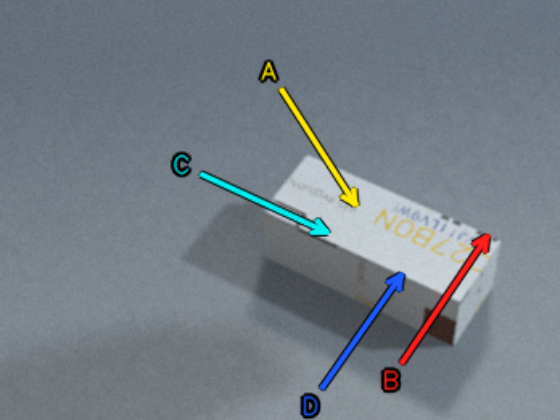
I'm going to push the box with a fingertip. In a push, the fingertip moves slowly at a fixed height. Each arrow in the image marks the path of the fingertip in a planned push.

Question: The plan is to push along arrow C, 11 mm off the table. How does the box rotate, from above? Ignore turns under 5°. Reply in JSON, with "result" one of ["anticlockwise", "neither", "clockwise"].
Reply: {"result": "neither"}
